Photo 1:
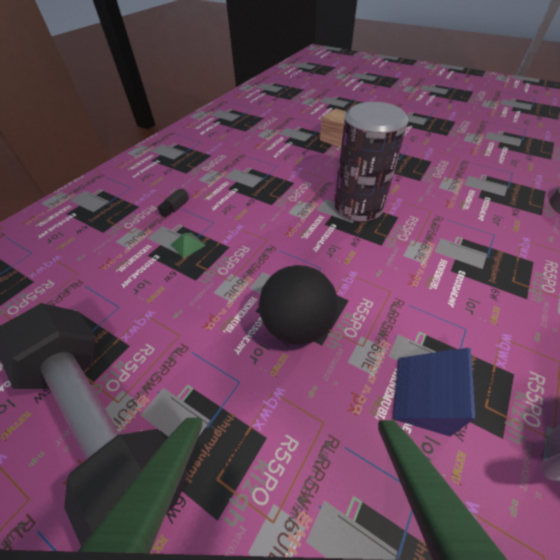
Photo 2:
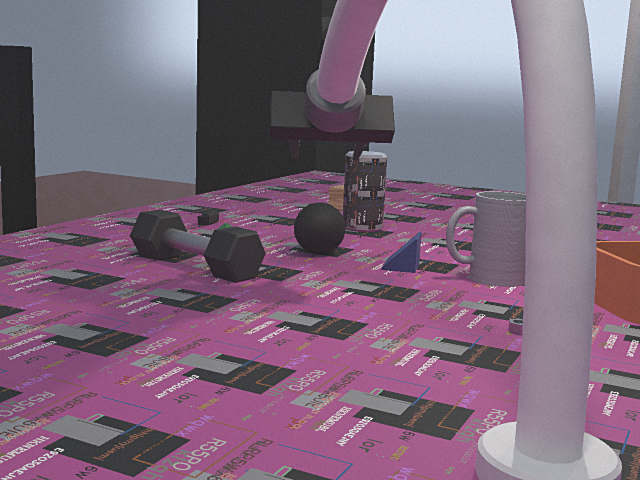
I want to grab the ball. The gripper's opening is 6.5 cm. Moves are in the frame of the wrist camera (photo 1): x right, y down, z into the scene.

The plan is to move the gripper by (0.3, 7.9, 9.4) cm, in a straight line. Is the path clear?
Yes.

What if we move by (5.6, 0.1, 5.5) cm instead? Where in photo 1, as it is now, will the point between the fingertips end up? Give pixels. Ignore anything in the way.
(390, 380)

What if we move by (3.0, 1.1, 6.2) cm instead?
(339, 395)
